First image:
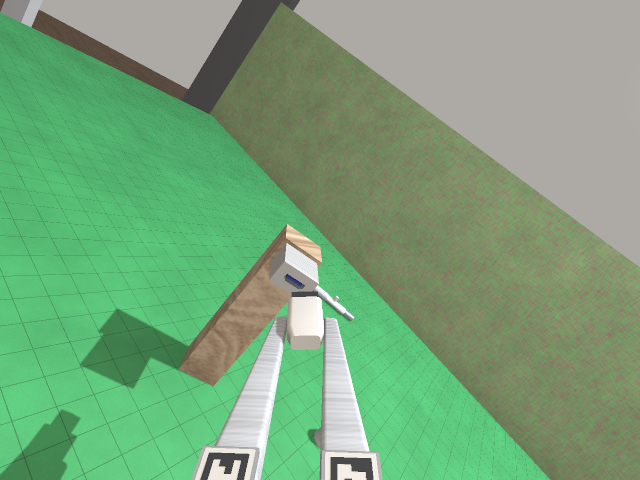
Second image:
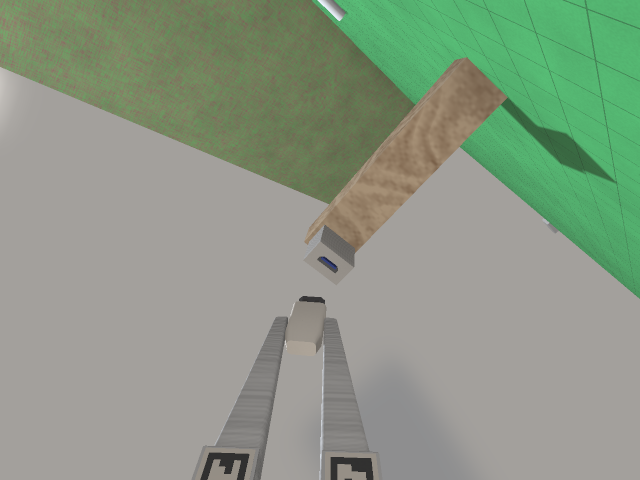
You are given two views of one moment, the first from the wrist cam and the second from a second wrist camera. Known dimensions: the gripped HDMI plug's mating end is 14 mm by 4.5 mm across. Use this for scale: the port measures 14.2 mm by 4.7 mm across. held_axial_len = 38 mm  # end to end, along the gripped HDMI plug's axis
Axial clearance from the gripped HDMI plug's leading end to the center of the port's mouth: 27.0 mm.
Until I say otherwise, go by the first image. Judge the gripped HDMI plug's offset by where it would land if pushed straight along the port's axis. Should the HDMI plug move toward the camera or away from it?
away
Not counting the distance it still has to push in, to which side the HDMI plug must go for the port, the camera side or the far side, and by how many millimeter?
To the far side, 8.2 mm.
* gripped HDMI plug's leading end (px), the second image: [312, 299]
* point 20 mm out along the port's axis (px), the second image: [325, 281]
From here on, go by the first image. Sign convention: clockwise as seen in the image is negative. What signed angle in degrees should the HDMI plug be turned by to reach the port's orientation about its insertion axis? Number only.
-38
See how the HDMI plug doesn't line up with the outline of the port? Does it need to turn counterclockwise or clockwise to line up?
clockwise
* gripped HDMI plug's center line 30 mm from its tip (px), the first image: [305, 330]
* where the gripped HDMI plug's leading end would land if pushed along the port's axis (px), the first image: [304, 270]
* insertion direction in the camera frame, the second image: [0.11, -0.41, 0.91]
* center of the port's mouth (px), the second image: [328, 264]
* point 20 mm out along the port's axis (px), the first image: [293, 300]
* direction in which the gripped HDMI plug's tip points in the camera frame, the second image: [0.11, -0.41, 0.91]
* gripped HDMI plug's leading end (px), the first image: [304, 294]
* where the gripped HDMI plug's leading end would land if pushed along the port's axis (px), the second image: [317, 274]
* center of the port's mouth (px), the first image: [293, 282]
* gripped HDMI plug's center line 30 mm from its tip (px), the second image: [304, 336]
